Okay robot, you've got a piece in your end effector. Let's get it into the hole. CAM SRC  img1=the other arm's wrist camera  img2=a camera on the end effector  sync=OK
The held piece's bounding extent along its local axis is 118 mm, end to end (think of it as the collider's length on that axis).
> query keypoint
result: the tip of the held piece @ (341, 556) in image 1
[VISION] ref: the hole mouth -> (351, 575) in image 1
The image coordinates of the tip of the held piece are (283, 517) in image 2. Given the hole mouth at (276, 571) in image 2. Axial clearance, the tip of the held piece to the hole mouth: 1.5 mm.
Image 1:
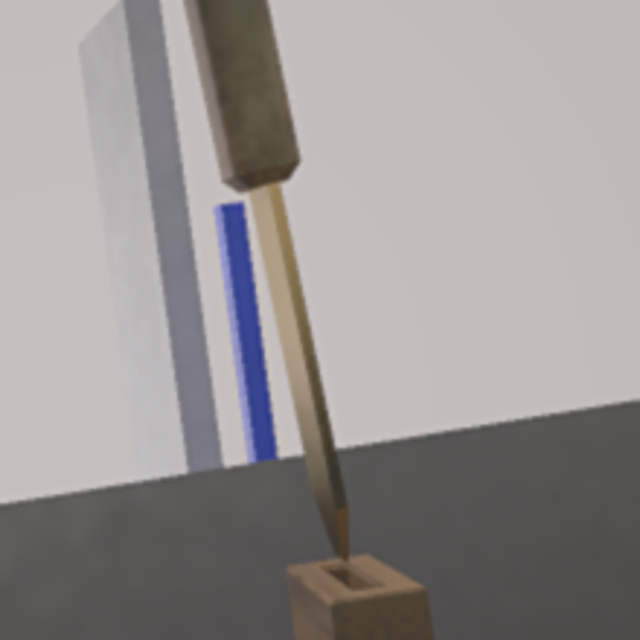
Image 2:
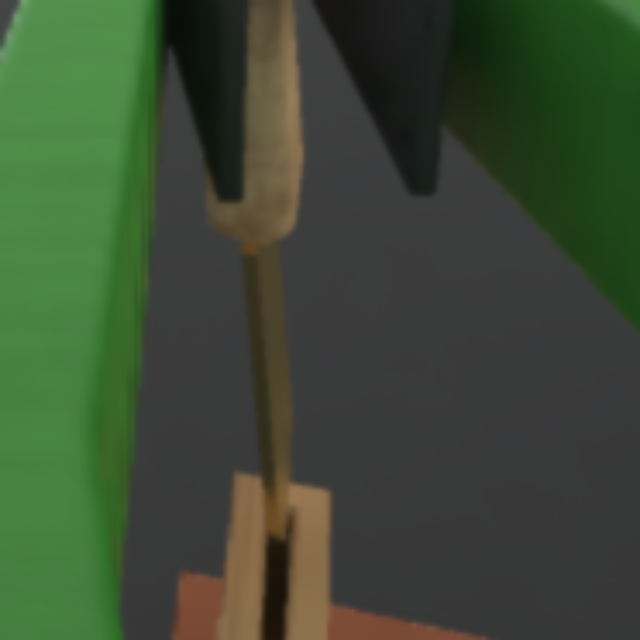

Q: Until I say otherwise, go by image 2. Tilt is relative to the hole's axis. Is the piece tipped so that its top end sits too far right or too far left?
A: left

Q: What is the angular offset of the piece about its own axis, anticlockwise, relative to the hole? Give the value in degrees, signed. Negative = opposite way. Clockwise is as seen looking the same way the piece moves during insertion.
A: -2.2

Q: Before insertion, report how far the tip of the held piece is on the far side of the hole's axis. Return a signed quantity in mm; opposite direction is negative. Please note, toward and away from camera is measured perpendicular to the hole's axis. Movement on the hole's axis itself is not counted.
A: 6.6

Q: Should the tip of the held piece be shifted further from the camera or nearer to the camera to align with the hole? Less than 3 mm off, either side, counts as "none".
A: Nearer

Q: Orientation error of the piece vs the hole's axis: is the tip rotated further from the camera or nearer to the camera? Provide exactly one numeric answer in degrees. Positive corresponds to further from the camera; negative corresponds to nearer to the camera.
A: 2.5
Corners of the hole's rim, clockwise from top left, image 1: (324, 566), (345, 563), (381, 586), (357, 589)
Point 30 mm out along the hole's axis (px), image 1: (320, 345)
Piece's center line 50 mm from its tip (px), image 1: (263, 187)
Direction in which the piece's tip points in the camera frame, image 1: [0.22, 0.97, 0.10]
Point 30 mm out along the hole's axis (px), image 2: (284, 382)
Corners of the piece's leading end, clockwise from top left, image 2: (282, 495), (289, 496), (284, 540), (277, 539)
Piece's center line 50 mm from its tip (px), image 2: (257, 199)
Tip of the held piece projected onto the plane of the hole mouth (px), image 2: (283, 526)
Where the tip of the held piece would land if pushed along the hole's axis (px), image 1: (342, 567)
